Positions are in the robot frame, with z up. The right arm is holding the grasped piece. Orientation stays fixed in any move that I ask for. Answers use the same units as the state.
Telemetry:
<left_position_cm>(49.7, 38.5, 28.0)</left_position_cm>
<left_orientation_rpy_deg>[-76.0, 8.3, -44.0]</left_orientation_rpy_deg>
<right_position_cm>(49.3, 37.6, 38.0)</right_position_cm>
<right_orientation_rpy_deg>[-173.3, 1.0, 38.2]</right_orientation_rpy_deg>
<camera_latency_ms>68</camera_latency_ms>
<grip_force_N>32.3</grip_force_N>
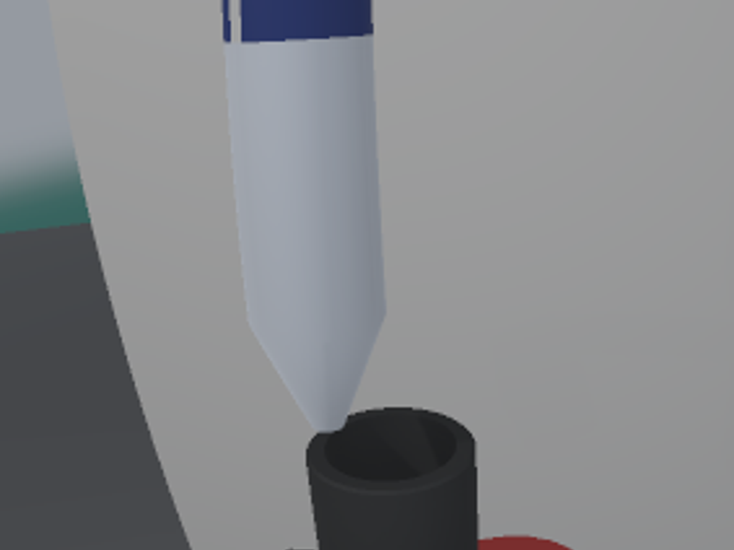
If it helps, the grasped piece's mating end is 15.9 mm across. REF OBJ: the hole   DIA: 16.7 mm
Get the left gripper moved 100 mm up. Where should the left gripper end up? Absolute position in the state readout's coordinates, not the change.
(49.7, 38.5, 38.0)
